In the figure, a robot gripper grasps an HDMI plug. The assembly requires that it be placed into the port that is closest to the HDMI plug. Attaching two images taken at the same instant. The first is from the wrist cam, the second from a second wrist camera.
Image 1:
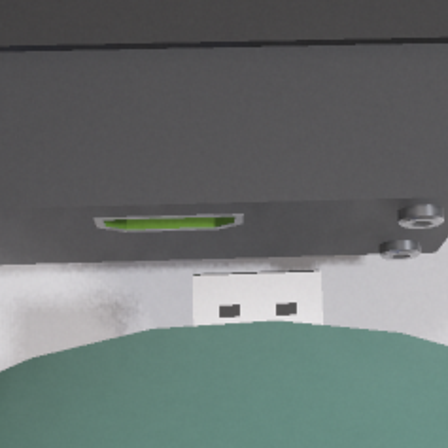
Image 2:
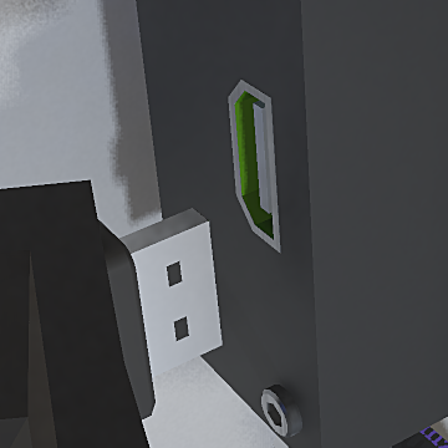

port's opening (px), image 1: (169, 223)
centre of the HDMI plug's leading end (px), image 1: (256, 275)
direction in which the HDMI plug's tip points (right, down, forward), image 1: [-0.04, -0.97, 0.24]
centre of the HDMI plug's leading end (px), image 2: (204, 272)
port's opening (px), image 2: (253, 162)
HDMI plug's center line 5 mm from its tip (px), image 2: (158, 292)
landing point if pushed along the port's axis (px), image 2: (260, 247)
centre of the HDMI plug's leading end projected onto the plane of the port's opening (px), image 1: (254, 220)

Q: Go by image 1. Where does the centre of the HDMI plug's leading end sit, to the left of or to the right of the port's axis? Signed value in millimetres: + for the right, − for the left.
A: 9.5

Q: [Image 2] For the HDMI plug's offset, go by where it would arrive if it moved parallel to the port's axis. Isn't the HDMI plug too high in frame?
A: No

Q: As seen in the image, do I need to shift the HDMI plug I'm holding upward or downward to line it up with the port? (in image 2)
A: upward
